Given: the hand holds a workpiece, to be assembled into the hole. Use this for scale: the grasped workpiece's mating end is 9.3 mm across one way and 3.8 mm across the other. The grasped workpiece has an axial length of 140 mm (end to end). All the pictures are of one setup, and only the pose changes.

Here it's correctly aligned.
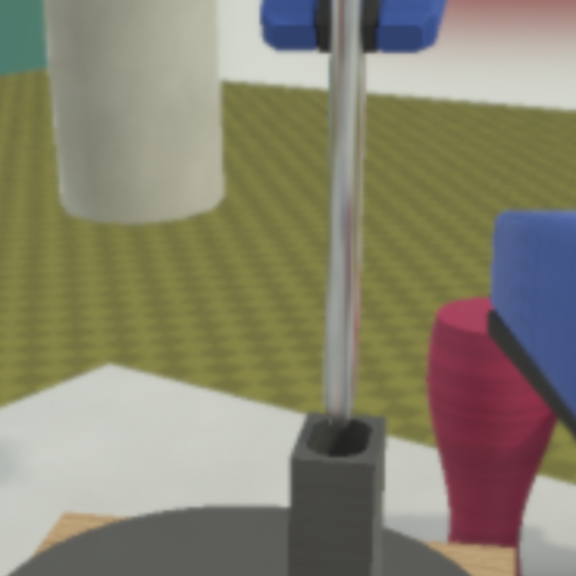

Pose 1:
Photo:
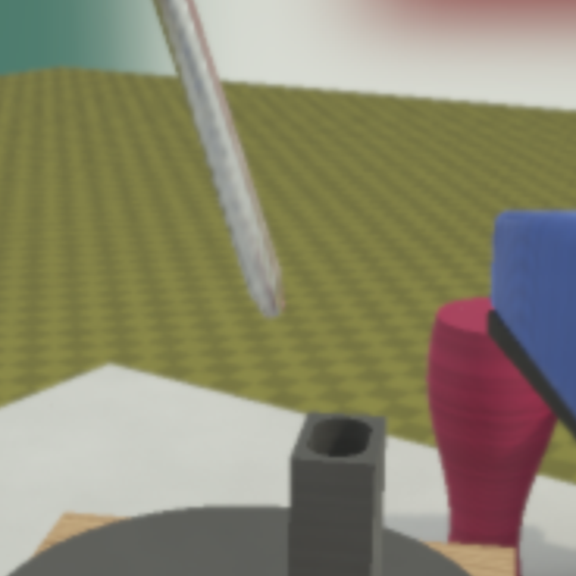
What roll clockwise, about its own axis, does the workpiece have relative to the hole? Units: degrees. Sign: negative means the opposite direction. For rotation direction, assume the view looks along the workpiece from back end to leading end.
-5
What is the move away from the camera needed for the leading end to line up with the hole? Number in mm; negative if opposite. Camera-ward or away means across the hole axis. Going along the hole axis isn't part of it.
3.9
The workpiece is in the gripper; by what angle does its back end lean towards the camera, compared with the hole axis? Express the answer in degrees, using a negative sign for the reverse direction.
-3
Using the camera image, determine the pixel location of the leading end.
[274, 311]
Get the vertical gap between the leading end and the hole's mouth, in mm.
18.6

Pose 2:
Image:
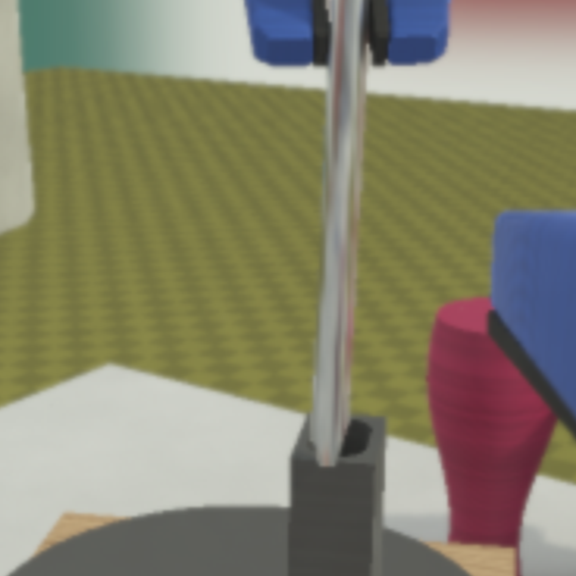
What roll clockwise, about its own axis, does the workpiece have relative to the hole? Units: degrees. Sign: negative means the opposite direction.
1
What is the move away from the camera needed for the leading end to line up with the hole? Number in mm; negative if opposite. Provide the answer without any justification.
10.9
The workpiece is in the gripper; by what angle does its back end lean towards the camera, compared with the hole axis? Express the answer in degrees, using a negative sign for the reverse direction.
-4
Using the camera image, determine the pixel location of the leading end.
[328, 459]
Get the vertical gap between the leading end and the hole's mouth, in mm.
1.5

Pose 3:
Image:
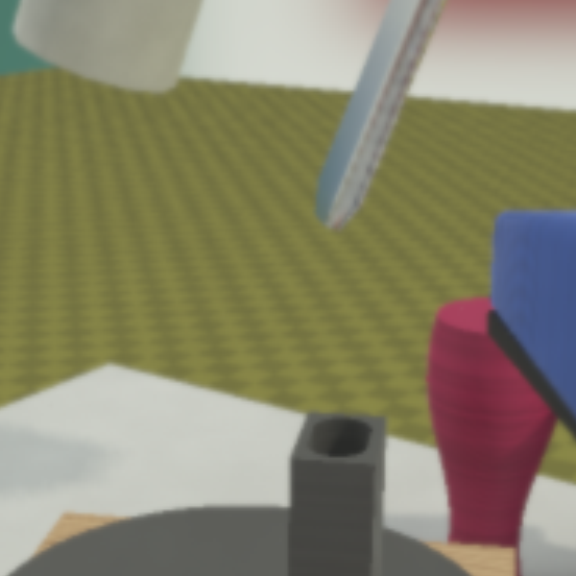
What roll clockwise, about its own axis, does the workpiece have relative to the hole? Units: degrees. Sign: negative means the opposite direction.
-28
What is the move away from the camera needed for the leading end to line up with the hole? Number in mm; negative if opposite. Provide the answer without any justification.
-1.4
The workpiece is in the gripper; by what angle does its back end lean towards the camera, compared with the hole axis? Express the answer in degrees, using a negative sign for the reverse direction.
0
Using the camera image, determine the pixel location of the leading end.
[327, 221]
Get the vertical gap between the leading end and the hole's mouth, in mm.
28.7
